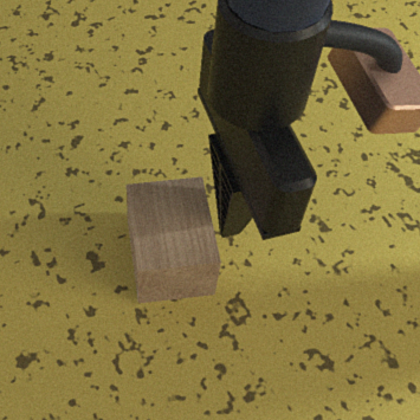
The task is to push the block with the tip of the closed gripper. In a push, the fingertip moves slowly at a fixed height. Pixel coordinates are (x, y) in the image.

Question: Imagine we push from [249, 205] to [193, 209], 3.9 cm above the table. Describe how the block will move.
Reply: It slides, and turns counterclockwise by about 15° (seen from above).

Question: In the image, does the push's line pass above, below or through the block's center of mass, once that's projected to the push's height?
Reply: Above it

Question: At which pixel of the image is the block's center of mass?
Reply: [170, 239]

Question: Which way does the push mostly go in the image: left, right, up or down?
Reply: left
